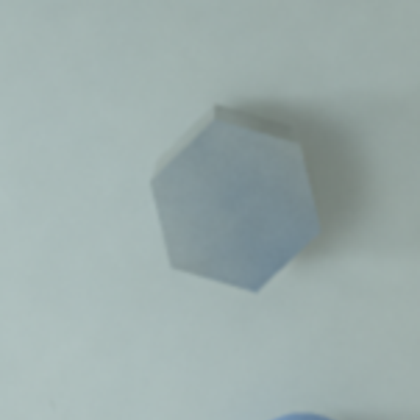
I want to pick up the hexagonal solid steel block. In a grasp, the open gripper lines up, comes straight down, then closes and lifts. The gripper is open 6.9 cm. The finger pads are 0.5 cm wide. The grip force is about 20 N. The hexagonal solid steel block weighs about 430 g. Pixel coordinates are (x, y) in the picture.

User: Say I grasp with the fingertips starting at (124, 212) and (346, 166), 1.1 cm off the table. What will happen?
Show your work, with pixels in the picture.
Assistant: Way in: clear.
The fingers overlap it by 2.2 cm from their tips.
Width at the pads: 4.3 cm
Once gripped, the pads press on it head-on.
Weight: about 430 g
Center of mass: (234, 193), 0.1 cm horizontally from the middle of where it's gripped
The pads can hold that.
Answer: It's held firmly, and lifts cleanly.
